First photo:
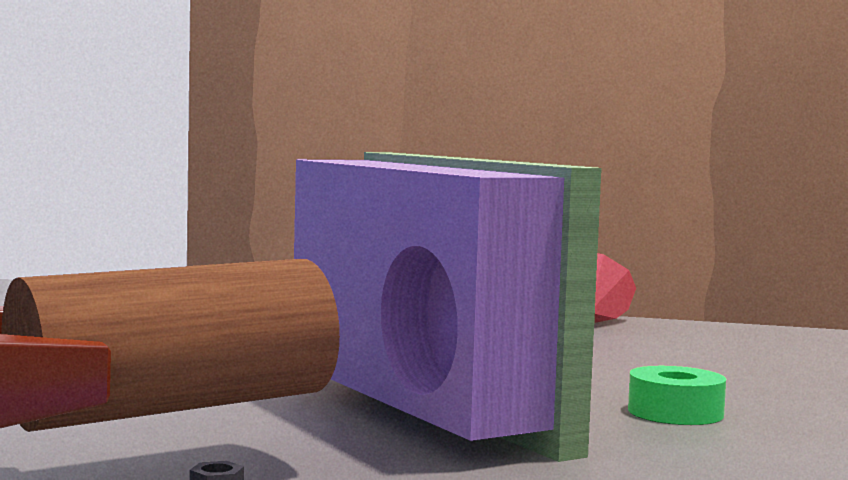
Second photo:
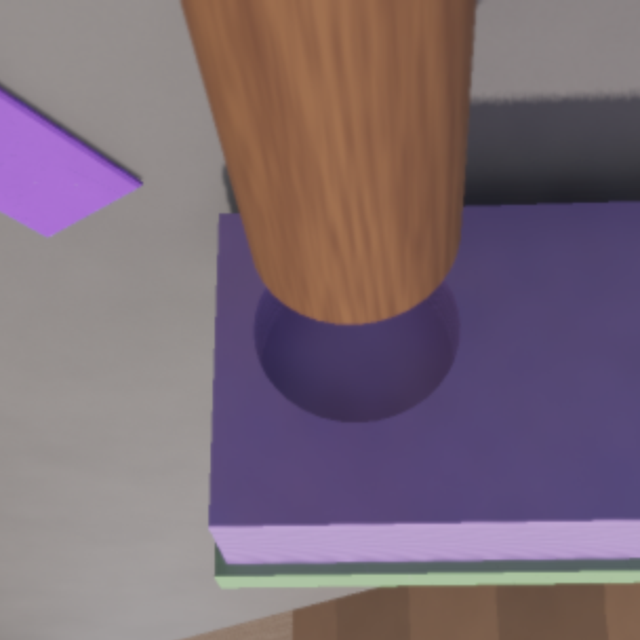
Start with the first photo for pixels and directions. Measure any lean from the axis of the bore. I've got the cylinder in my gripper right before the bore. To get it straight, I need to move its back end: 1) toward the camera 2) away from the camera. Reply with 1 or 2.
2
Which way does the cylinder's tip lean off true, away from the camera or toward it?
Away
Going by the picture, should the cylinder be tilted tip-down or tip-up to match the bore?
tip-down
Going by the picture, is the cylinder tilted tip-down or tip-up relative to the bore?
tip-up
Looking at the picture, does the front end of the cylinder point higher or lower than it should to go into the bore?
higher
